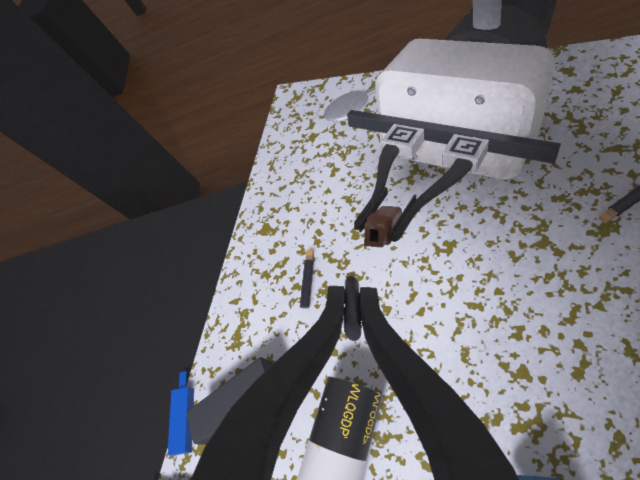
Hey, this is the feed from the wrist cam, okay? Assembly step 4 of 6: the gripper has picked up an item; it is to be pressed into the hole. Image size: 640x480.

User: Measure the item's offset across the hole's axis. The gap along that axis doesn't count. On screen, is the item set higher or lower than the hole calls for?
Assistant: lower
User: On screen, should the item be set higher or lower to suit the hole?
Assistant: higher
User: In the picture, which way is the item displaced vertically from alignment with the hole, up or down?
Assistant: Down
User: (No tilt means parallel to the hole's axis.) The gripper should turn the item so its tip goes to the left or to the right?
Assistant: So the tip goes to the right.
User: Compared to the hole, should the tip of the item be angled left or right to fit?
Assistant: Right.
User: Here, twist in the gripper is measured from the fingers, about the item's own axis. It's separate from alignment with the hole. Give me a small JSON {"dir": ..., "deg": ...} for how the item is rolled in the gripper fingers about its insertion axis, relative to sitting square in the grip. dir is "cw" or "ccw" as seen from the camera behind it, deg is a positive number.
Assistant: {"dir": "ccw", "deg": 18}
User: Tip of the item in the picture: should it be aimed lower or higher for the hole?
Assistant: lower
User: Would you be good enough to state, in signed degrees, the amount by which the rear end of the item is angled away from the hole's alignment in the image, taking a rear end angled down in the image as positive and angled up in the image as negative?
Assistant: +4°
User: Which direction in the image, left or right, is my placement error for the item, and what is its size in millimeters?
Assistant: Left, 7.2 mm
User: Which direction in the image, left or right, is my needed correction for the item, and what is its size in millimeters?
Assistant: Right, 7.2 mm
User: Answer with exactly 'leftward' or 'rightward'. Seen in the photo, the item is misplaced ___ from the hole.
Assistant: leftward
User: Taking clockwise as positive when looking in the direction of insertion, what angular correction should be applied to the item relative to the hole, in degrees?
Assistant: 17°
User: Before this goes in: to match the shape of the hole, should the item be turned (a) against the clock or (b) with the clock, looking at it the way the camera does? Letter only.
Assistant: b
